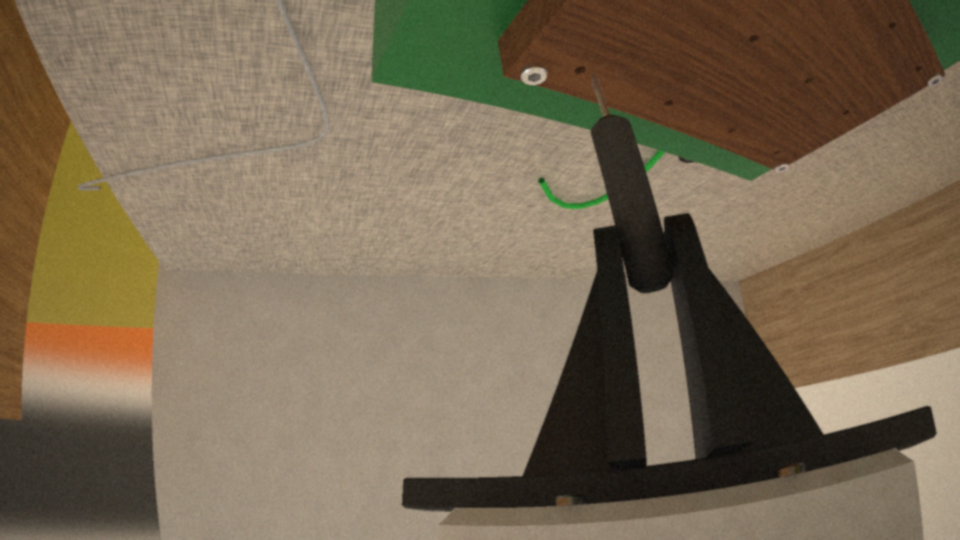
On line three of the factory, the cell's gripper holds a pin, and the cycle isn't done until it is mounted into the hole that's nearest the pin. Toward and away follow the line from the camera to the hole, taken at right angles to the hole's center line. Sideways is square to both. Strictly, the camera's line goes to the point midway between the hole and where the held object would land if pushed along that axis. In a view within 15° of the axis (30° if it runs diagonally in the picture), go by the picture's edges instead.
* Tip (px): [591, 70]
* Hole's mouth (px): [580, 70]
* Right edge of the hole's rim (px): [586, 69]
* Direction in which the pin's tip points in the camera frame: [-0.13, -0.94, 0.31]
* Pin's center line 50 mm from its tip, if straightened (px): [638, 257]
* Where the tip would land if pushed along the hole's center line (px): [589, 64]
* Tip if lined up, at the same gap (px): [582, 76]

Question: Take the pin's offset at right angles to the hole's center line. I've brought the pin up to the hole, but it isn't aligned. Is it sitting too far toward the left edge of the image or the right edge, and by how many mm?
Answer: The right edge, 3 mm

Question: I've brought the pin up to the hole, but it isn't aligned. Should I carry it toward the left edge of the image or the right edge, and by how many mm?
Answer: The left edge, 3 mm

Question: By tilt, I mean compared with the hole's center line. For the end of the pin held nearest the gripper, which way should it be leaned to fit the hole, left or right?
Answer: left

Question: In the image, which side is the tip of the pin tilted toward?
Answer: Left

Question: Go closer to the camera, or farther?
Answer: Farther.

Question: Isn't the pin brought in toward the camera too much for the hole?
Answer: Yes
